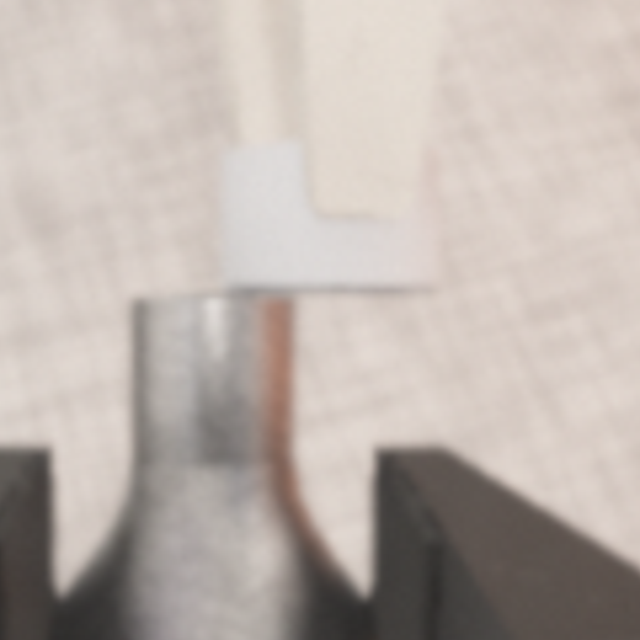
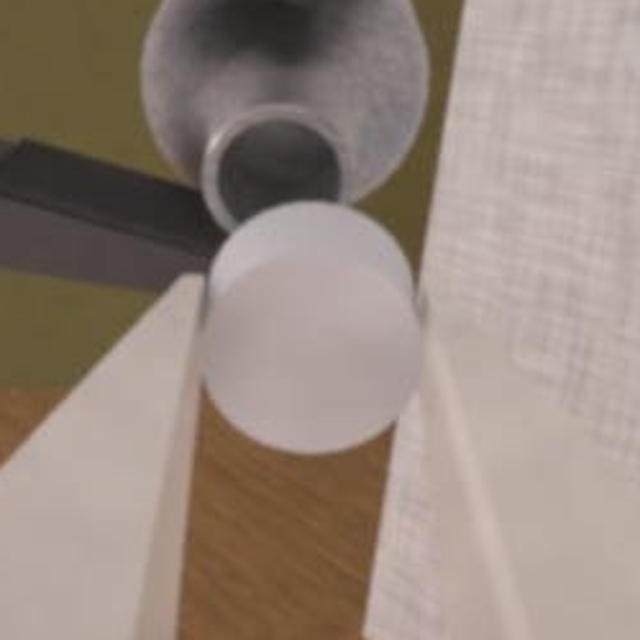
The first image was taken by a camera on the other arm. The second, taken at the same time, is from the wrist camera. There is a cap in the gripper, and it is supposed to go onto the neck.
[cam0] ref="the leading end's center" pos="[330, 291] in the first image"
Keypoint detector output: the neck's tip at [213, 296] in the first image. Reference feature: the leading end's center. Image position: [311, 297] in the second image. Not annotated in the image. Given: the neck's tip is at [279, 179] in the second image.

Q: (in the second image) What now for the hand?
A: Shift the cap 3.5 mm to the left and 13.1 mm toward the viewer. Then guide it straight on.
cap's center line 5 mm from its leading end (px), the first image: [330, 241]
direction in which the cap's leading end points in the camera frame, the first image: [0.00, 1.00, -0.01]
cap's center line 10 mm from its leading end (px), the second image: [311, 339]
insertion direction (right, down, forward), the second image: [-0.10, -0.42, 0.90]
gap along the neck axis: 0.8 mm
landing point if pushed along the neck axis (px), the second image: [310, 294]
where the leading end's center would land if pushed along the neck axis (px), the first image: [330, 298]
